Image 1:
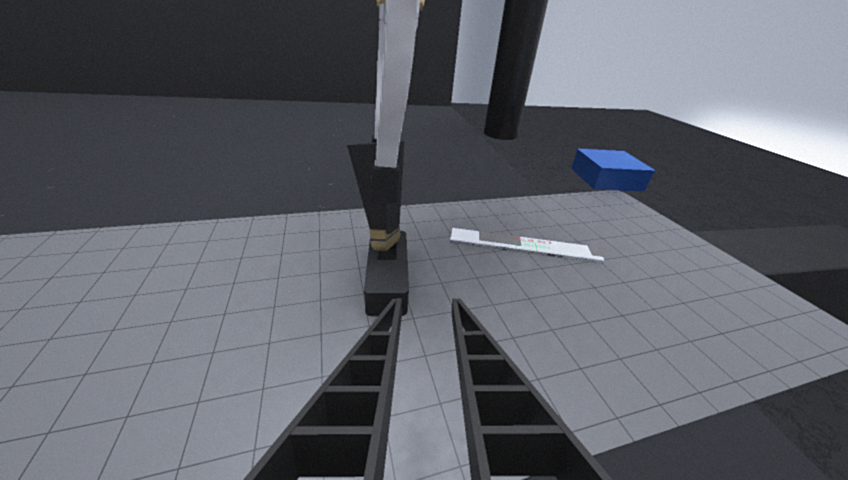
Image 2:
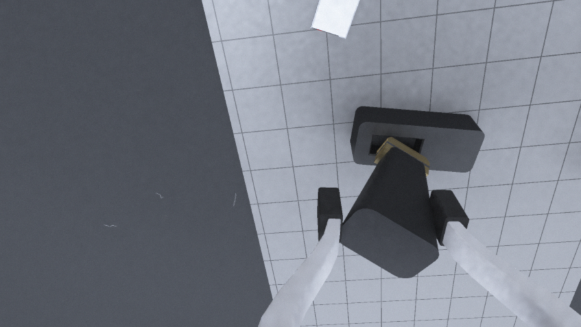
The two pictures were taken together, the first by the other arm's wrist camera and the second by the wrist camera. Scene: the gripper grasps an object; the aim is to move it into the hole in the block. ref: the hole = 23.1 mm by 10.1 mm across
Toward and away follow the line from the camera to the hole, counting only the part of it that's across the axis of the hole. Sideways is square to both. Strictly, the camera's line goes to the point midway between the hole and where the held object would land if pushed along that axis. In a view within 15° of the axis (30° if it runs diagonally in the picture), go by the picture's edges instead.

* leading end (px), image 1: x=386, y=244
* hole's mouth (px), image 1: x=387, y=247
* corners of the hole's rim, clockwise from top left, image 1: x=379, y=236, x=395, y=236, x=395, y=259, x=378, y=259
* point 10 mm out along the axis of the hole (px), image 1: x=387, y=233
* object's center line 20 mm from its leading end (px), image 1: x=383, y=212
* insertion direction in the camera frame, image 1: [-0.07, 0.83, 0.55]
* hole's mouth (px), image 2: x=396, y=147
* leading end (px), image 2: x=403, y=152
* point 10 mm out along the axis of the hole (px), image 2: x=400, y=158
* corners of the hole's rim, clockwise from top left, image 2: x=373, y=135, x=423, y=139, x=417, y=158, x=369, y=154
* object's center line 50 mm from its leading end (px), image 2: x=389, y=228
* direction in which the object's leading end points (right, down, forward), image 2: [0.32, -0.58, 0.74]
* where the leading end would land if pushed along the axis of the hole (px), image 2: x=402, y=148
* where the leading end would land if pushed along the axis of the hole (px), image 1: x=386, y=250
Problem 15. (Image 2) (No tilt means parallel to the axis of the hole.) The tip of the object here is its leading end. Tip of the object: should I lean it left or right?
Left.
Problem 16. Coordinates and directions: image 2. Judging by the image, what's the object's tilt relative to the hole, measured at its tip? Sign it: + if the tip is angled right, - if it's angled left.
17°
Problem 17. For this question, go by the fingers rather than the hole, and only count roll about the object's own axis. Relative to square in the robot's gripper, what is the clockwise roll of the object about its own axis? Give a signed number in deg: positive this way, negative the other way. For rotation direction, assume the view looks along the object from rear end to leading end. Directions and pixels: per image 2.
25
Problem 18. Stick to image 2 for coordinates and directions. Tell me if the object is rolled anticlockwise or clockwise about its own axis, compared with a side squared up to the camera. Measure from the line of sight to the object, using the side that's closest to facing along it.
clockwise
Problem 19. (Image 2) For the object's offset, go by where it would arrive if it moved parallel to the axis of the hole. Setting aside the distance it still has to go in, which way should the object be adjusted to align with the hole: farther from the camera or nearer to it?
Nearer
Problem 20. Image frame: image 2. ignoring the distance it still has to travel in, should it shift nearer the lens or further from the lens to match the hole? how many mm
nearer the lens, 1.7 mm
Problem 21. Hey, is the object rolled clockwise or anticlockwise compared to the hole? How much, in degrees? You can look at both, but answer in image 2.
clockwise, 22°
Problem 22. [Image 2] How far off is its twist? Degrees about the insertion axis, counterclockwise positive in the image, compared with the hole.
-22
